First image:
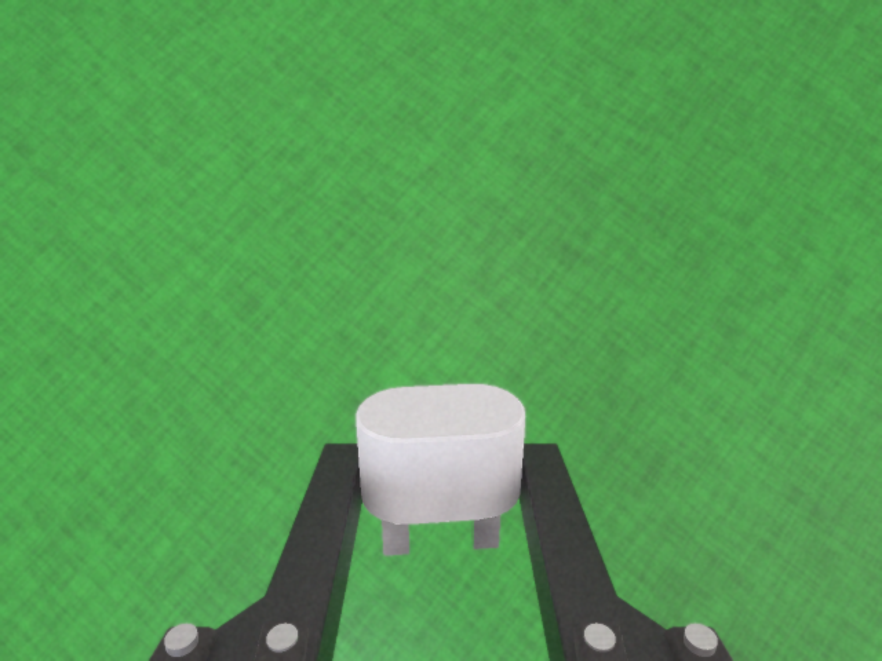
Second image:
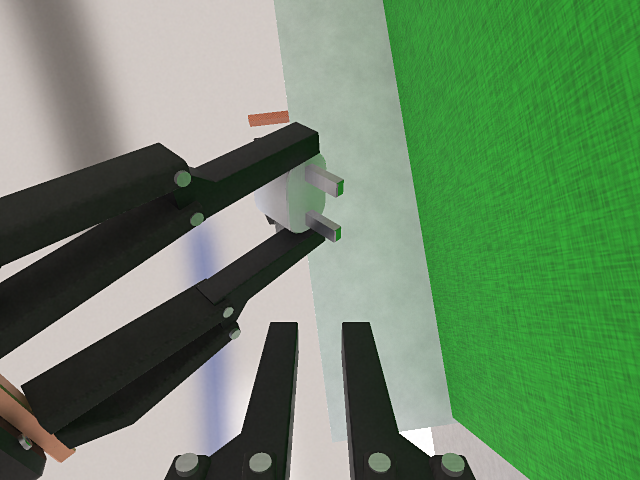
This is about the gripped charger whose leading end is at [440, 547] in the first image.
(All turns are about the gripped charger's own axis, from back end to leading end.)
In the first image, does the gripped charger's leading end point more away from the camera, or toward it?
away
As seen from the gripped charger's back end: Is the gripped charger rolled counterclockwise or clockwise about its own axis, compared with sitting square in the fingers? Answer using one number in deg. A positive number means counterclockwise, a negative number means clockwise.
6
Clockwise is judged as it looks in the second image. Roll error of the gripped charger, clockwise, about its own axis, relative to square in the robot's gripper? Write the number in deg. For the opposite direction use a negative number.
6
